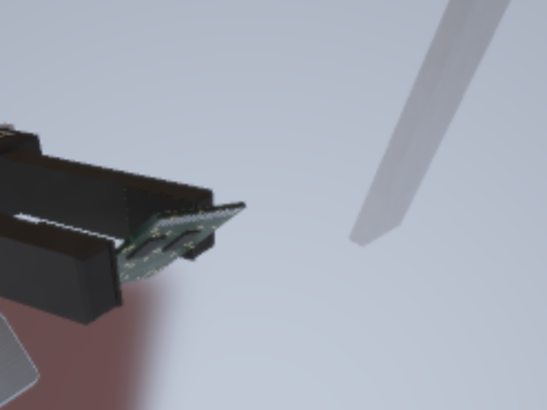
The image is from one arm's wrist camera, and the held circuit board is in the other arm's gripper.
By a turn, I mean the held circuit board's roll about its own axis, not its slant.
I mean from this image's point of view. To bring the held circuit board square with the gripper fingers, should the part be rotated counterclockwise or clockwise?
Counterclockwise
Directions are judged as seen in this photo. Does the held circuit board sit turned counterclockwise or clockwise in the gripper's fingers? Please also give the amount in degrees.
Clockwise, 11 degrees
